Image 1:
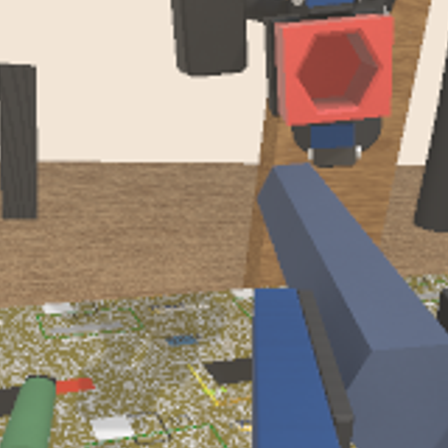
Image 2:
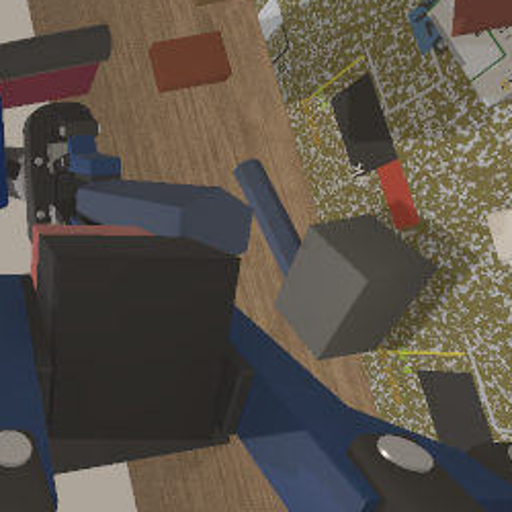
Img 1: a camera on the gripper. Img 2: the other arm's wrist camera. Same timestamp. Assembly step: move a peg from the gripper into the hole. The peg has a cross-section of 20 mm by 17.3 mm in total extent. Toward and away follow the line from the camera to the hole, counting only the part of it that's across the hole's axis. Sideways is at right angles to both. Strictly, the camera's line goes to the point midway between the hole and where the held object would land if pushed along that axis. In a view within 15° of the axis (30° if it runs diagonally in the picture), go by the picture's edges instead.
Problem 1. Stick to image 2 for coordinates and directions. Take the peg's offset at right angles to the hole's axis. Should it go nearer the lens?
Yes

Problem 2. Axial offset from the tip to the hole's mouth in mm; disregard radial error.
0.5 mm

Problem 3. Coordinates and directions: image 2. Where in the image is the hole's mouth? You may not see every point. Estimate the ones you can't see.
[80, 281]

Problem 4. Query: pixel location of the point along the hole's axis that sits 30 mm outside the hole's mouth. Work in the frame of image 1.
[364, 87]

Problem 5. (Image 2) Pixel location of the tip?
[214, 229]

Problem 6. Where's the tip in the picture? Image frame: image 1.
[292, 195]

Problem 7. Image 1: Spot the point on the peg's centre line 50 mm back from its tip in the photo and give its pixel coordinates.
[326, 256]

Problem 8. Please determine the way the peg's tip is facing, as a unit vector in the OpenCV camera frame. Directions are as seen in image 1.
[-0.01, -0.39, 0.92]

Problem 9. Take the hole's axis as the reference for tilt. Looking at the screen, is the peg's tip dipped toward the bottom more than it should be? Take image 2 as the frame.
No

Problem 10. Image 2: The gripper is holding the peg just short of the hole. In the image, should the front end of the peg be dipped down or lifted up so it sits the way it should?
down

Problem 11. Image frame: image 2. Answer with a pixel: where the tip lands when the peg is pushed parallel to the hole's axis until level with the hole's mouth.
[216, 229]

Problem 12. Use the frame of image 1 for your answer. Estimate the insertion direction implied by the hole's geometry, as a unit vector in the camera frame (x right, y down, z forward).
[0.01, -0.42, 0.91]

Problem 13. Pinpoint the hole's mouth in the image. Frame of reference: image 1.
[338, 72]

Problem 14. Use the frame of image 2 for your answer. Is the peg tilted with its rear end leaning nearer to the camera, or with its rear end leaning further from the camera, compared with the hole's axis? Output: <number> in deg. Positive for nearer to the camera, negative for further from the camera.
1

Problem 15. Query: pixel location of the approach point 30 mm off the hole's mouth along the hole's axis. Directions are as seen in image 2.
[60, 255]

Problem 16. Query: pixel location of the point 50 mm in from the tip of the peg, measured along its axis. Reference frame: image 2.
[138, 210]

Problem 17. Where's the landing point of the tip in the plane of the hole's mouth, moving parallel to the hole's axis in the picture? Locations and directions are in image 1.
[291, 194]

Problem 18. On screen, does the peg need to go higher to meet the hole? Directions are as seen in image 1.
Yes

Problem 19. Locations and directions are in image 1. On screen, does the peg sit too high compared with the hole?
No
